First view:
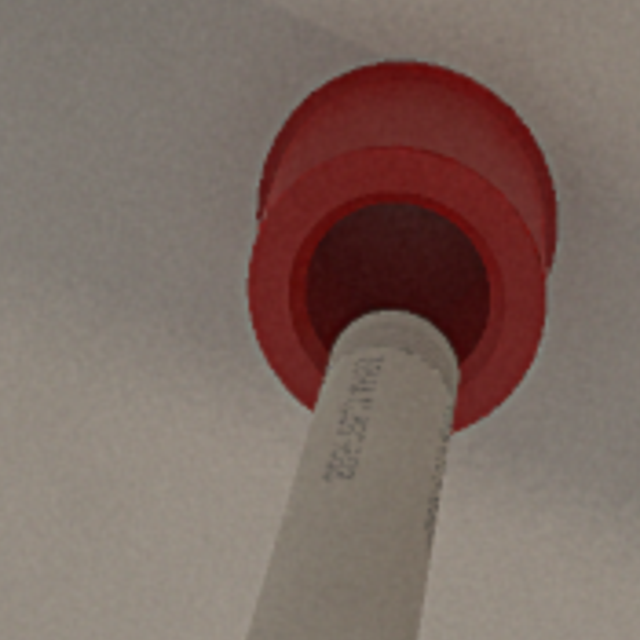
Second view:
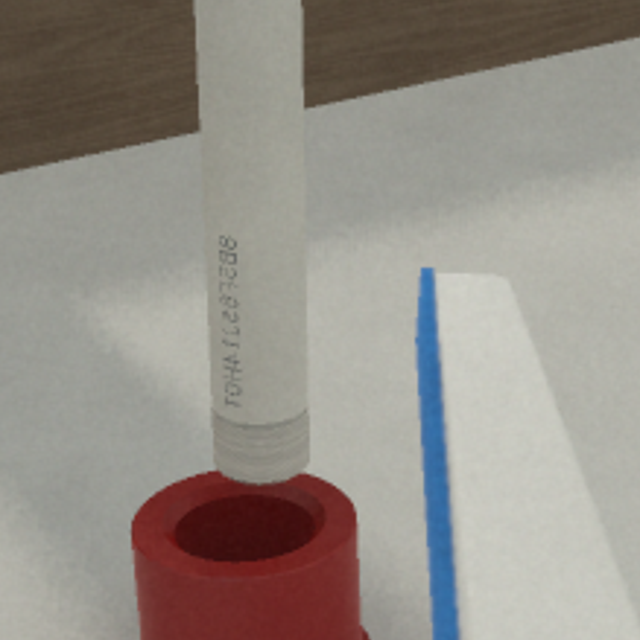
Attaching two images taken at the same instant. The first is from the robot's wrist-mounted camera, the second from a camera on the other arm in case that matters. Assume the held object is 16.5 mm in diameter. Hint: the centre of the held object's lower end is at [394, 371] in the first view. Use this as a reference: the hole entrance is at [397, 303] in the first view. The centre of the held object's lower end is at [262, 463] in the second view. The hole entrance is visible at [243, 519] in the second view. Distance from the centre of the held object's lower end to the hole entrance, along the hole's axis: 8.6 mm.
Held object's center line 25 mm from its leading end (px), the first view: [374, 460]
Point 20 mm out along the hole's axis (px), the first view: [388, 368]
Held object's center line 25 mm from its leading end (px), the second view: [258, 334]
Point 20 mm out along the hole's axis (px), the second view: [236, 416]
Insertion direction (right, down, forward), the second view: [0.05, 0.91, 0.41]
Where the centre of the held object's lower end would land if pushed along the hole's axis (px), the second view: [264, 507]
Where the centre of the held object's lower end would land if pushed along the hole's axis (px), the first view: [398, 343]

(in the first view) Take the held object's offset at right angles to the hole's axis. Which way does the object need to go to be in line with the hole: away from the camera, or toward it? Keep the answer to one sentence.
It needs to go toward the camera.

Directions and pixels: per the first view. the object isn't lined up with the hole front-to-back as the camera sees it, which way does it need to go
forward, toward the camera

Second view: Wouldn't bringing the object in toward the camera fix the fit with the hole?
Yes
